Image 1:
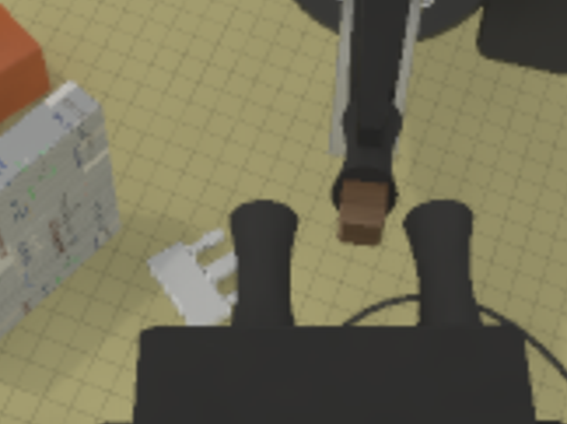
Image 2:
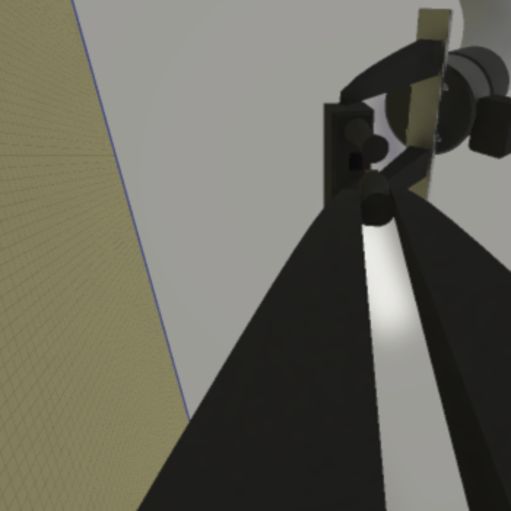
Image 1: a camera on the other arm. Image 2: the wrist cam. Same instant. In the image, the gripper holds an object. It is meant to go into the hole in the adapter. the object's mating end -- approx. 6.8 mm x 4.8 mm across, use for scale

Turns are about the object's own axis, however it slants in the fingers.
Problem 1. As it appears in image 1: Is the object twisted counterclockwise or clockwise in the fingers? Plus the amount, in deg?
0 degrees
